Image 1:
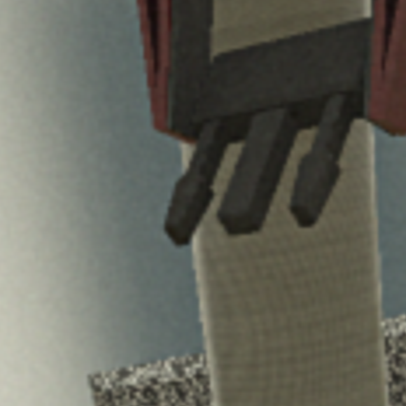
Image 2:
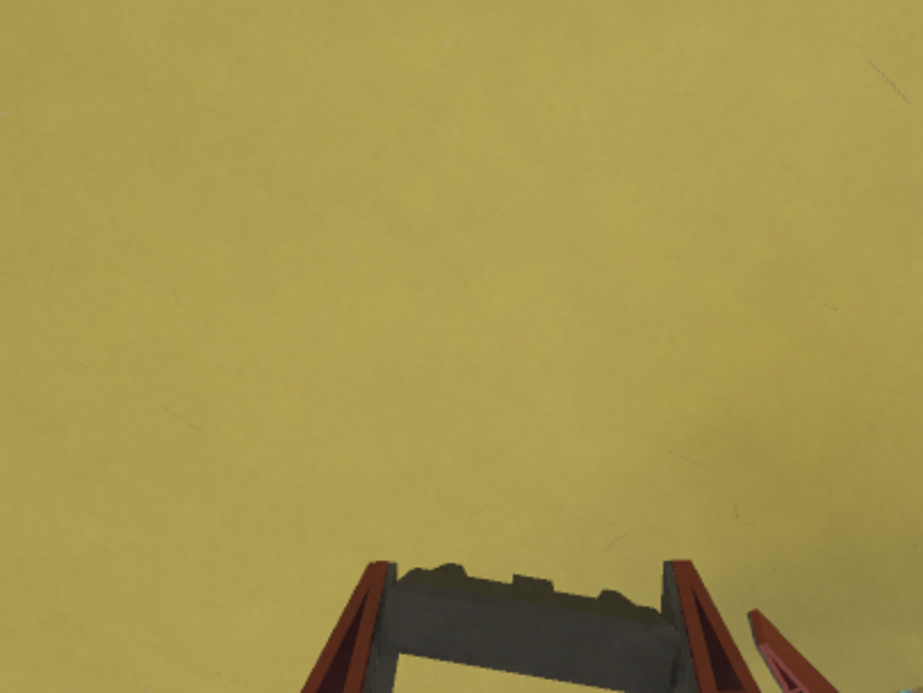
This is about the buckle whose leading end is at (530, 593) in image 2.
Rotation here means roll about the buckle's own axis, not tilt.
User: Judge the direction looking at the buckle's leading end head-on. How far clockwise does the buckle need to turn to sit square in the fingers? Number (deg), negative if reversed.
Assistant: 9
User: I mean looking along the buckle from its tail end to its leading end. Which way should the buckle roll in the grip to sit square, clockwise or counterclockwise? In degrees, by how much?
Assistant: 9 degrees counterclockwise
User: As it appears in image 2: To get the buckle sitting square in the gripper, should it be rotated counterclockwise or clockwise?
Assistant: Counterclockwise
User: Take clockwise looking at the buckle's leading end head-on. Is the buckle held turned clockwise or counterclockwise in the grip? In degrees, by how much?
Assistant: 9 degrees counterclockwise
